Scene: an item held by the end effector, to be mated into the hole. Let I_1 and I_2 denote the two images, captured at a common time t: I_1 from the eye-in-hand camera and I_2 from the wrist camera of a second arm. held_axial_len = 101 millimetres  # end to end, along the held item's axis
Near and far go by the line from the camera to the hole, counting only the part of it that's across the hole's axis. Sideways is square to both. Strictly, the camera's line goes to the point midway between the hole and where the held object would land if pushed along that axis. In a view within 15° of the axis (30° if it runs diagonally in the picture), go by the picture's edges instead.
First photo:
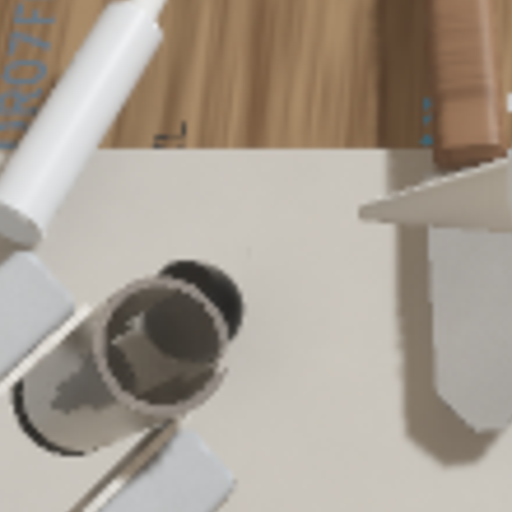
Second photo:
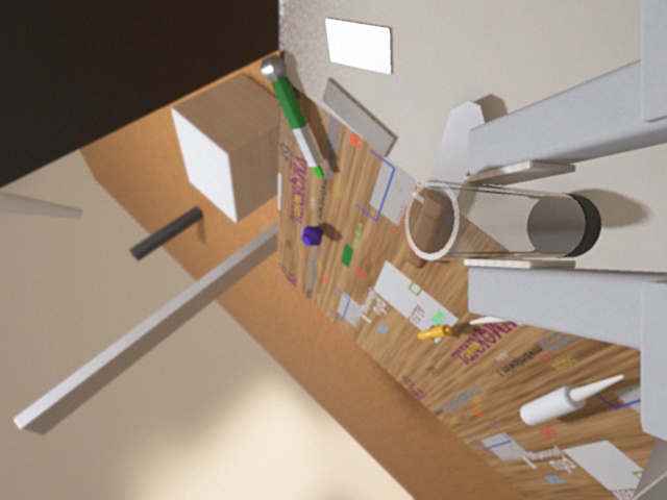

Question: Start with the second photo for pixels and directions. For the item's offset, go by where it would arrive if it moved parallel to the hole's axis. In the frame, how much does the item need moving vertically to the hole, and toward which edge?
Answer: 1.5 mm, toward the top edge

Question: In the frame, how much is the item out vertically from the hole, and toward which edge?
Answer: 1.5 mm, toward the bottom edge

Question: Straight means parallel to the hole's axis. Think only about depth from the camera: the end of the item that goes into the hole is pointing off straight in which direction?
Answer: Away from the camera

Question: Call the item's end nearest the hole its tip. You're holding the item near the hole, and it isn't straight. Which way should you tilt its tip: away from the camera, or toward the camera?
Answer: toward

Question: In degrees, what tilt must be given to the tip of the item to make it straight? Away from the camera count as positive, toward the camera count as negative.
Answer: -6°

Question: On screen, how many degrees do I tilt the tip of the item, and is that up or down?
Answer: 8°, up

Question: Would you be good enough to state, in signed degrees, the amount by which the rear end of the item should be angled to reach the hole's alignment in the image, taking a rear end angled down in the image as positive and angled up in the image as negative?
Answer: +8°

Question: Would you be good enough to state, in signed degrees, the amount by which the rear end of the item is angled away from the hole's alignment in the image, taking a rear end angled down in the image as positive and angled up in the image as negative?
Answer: -8°

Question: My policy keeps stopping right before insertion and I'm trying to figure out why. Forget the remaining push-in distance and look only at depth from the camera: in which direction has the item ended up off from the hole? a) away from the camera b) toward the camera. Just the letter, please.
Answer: a
